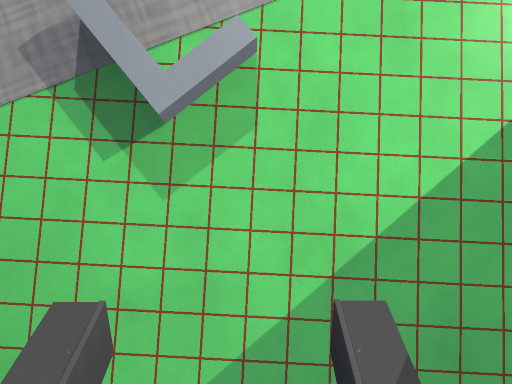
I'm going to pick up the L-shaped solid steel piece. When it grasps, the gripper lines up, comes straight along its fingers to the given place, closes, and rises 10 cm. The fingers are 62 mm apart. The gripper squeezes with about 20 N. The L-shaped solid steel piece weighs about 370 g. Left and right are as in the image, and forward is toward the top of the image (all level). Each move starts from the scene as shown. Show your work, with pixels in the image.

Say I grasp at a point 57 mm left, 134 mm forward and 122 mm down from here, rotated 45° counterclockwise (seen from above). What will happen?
Open fingertips: [101, 86] and [179, 12]
Their height above the table: 11 mm
Way in: clear.
The fingers overlap it by 16 mm from their tips.
Width at the pads: 18 mm
Once gripped, the pads press on it head-on.
Weight: about 370 g
Center of mass: [161, 57]
The pads can hold that.
Answer: It's held firmly, and lifts cleanly.

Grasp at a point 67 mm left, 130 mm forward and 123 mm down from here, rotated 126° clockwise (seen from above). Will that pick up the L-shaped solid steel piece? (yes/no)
Open fingertips: [90, 99] and [154, 15]
Their height above the table: 10 mm
Way in: clear.
The fingers overlap it by 17 mm from their tips.
Width at the pads: 21 mm
Once gripped, the pads press on it head-on.
Weight: about 370 g
Center of mass: [161, 57]
The pads can hold that.
Answer: yes

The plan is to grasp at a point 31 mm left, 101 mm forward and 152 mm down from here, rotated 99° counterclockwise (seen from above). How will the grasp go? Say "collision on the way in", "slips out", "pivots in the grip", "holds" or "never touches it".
Open fingertips: [185, 72] and [198, 166]
Their height above the table: -19 mm
Way in: a finger hits the L-shaped solid steel piece at [232, 35].
Answer: collision on the way in

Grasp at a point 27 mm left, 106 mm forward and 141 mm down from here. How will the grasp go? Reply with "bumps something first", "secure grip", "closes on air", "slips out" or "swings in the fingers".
Open fingertips: [145, 105] and [247, 105]
Their height above the table: -8 mm
Way in: a finger hits the table at [139, 125].
Answer: bumps something first

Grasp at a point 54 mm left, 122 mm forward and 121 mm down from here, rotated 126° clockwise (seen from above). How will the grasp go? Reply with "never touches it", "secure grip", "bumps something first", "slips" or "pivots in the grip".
Open fingertips: [112, 112] and [177, 27]
Their height above the table: 12 mm
Way in: clear.
The fingers overlap it by 15 mm from their tips.
Width at the pads: 23 mm
Once gripped, the pads press on it head-on.
Weight: about 370 g
Center of mass: [161, 57]
The pads can hold that.
Answer: secure grip

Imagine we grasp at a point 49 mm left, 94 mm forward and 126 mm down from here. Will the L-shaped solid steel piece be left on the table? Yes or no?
Open fingertips: [99, 118] and [207, 118]
Their height above the table: 7 mm
Way in: clear.
The fingers overlap it by 11 mm from their tips.
They meet a corner or a slope.
That's too steep for friction to hold.
Answer: Yes
